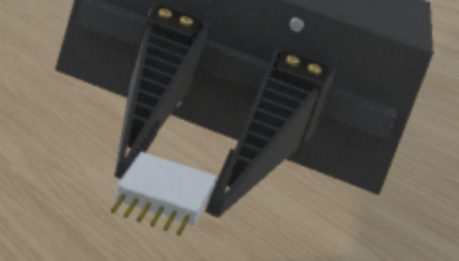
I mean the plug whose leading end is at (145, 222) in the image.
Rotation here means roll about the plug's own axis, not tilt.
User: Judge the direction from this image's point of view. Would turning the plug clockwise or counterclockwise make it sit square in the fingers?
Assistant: Clockwise
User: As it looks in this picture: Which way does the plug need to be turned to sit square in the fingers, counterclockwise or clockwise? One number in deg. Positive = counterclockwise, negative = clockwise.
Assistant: -6
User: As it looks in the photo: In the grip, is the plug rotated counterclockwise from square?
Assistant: Yes
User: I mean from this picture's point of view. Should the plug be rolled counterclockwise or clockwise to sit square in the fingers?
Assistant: Clockwise
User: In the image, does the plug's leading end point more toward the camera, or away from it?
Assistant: Toward
